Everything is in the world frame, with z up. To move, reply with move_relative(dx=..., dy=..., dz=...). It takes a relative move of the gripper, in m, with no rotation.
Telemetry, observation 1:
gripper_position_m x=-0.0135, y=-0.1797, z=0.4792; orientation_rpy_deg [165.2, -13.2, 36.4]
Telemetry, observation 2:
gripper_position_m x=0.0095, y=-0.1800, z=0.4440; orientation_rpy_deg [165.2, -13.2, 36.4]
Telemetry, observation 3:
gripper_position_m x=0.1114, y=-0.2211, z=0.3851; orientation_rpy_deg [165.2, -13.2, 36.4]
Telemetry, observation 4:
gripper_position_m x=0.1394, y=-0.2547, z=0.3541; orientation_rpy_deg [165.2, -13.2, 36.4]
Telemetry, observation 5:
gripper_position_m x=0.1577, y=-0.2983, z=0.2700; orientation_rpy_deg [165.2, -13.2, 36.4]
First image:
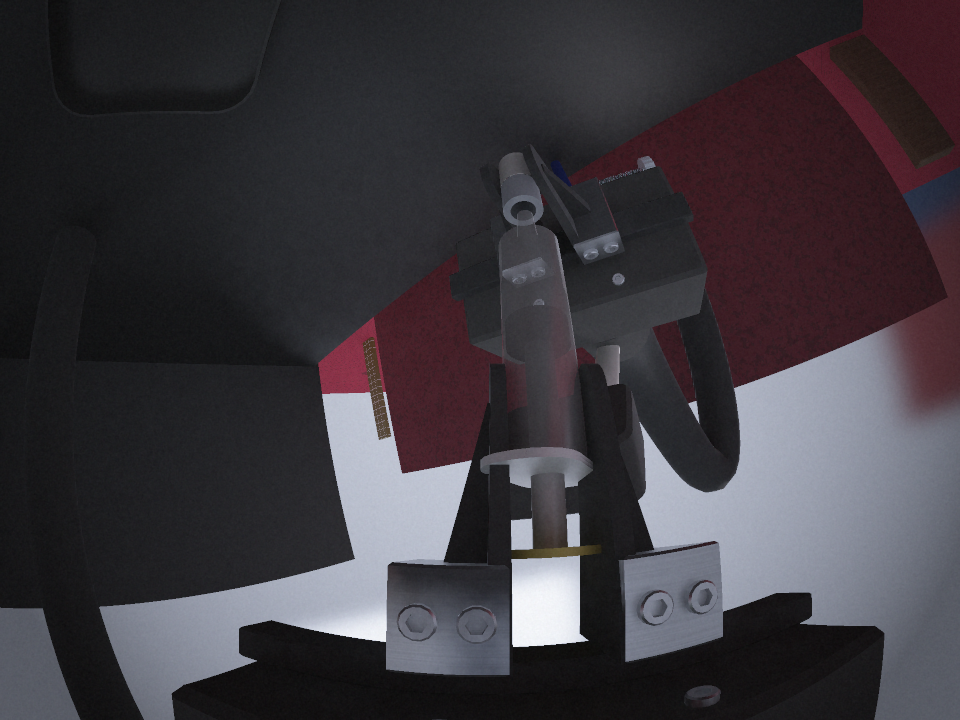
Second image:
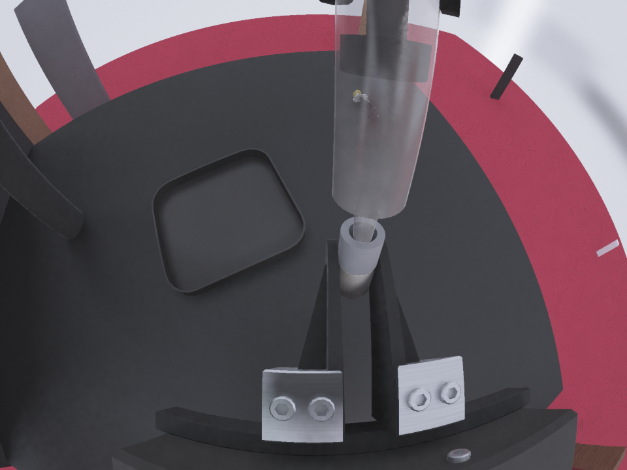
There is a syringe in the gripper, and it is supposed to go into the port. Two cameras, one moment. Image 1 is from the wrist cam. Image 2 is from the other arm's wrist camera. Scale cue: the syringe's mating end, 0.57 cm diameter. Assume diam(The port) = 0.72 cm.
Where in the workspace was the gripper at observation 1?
x=-0.0135, y=-0.1797, z=0.4792
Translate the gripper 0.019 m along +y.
move_relative(dx=0.0000, dy=0.0190, dz=0.0000)
